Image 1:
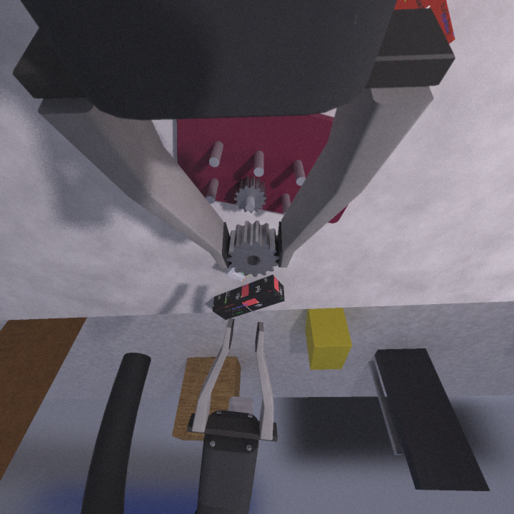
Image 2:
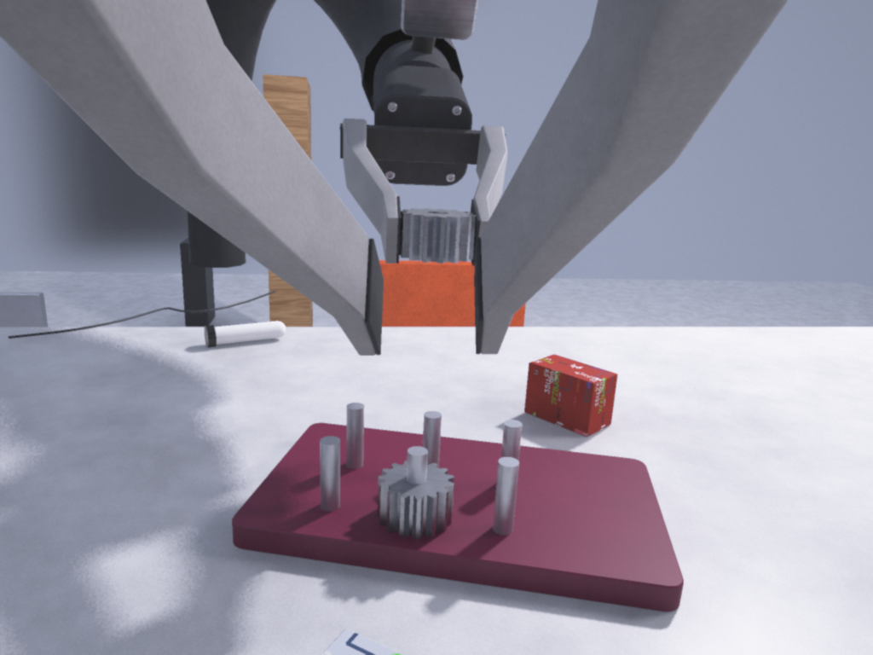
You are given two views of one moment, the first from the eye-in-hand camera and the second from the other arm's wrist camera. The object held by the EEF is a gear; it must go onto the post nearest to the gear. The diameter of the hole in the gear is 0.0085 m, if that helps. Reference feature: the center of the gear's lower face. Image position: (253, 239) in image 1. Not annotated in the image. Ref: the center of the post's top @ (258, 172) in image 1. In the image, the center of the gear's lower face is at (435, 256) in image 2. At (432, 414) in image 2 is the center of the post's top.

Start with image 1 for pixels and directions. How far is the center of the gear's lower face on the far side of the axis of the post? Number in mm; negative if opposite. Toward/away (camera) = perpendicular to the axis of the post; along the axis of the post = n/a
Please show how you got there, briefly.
Image 1: leading end at (253, 239), post at (258, 172)
Image 2: leading end at (435, 256), post at (432, 414)
Let g be the gap along the axis, d the offset away from image 1's camera, and s the offset to the right in image 1
s ≈ -2.3 mm
In image 1 it looks 40.0 mm out along the axis: 0.48 g + 0.88 d + 0.01 s = 40.0
In image 2 it looks 64.5 mm out along the axis: 0.91 g - 0.41 d + 0.02 s = 64.5
Solving: g = 73.4 mm, d = 5.5 mm
Answer: 5.5
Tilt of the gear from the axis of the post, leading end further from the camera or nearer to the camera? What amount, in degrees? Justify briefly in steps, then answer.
If it were straight, the gear would be seen about 43° from end-on
It's seen about 44° from end-on
Its tail end leans 44 - 43 = 1° further from the camera, so its leading end points nearer to the camera
Answer: nearer, 1°
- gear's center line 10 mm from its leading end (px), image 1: (253, 250)
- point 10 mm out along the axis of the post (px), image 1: (258, 178)
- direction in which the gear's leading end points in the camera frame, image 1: [0.01, -0.74, 0.67]
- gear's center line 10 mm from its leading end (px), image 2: (437, 232)
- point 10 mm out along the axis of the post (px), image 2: (433, 394)
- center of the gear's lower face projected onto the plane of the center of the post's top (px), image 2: (428, 419)
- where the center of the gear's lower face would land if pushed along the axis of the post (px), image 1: (255, 178)
